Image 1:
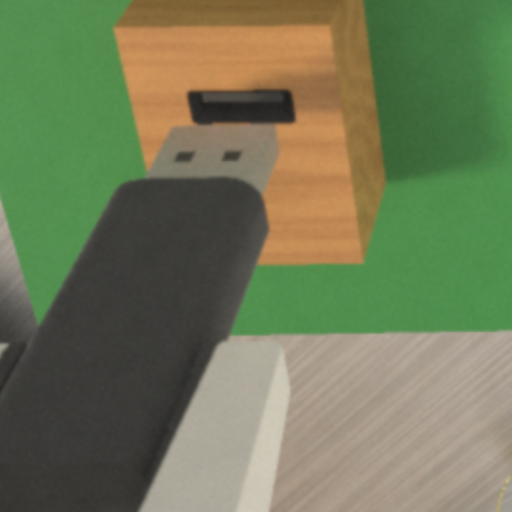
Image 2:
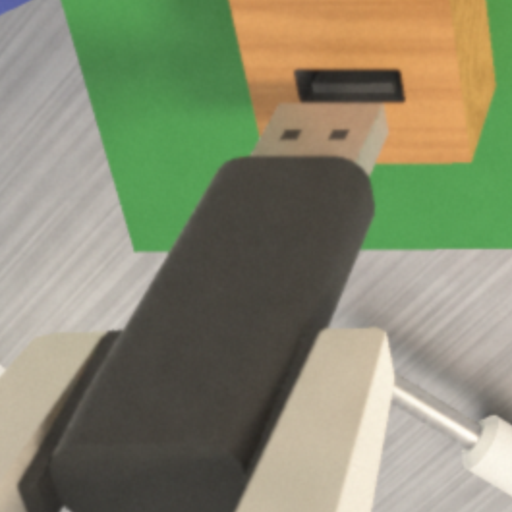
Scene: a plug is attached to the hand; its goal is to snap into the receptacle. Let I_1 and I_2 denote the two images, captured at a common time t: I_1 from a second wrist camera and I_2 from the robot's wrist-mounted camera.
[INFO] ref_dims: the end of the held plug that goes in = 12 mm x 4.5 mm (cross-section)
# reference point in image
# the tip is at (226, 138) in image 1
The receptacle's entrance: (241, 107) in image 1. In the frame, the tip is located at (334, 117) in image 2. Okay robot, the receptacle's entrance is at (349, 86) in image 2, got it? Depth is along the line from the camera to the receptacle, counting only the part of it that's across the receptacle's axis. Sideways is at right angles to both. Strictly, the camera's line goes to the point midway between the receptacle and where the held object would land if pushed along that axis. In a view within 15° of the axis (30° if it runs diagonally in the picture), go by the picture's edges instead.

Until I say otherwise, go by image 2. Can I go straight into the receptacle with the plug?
Yes. It's lined up and straight, so push it straight in.
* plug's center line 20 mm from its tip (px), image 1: (167, 266)
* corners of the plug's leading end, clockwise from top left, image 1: (171, 124), (275, 122), (280, 153), (178, 154)
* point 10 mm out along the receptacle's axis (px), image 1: (215, 162)
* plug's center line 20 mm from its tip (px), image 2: (270, 246)
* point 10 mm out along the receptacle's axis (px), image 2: (322, 142)
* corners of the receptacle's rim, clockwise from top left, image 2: (292, 68), (400, 68), (406, 103), (299, 104)
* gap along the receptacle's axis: 6 mm
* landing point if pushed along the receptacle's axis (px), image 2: (350, 85)
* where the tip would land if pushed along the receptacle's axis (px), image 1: (241, 107)
